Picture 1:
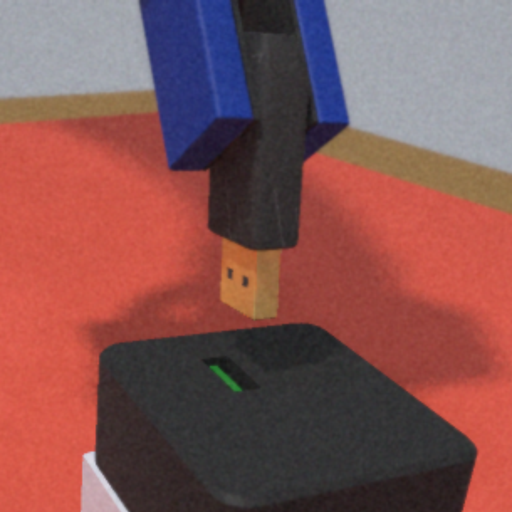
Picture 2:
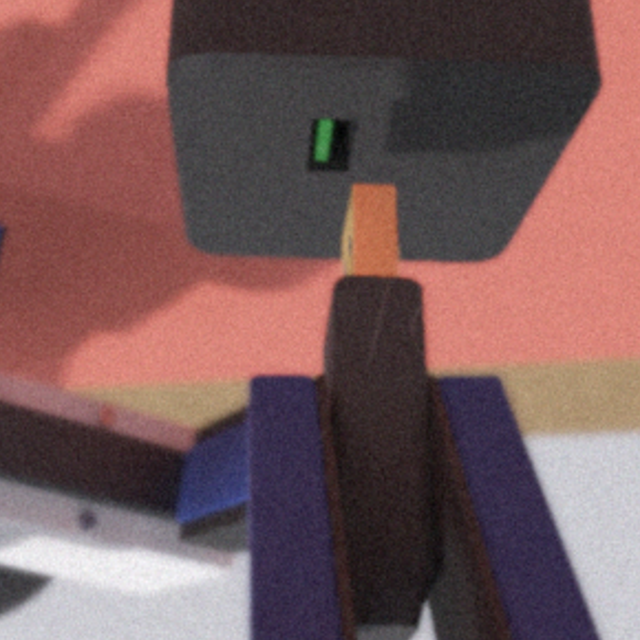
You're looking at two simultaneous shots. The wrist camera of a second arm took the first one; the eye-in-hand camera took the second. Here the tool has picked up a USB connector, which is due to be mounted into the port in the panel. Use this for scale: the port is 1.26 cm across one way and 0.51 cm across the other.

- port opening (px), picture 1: (230, 373)
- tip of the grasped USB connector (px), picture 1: (247, 309)
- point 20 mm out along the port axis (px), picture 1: (243, 260)
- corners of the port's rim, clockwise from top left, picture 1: (201, 359), (227, 355), (262, 388), (234, 392)
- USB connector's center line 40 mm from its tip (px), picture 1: (260, 56)
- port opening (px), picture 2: (331, 146)
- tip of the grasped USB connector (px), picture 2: (367, 213)
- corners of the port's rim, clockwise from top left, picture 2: (312, 118), (359, 119), (348, 172), (306, 171)
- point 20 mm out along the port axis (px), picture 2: (331, 309)
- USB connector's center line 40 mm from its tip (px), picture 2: (376, 598)
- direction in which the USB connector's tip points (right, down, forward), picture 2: [0.05, -0.84, 0.54]
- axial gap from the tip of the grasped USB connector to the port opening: 10 mm
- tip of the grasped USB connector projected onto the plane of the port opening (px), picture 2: (366, 134)
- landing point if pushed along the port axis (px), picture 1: (241, 362)

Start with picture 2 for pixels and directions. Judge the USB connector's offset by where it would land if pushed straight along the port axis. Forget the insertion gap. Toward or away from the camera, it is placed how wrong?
Too much toward the camera

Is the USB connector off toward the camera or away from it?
toward

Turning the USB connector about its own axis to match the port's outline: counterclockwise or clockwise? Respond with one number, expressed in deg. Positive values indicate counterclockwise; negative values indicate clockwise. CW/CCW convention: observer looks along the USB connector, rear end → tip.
0.0

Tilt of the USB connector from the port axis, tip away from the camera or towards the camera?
away
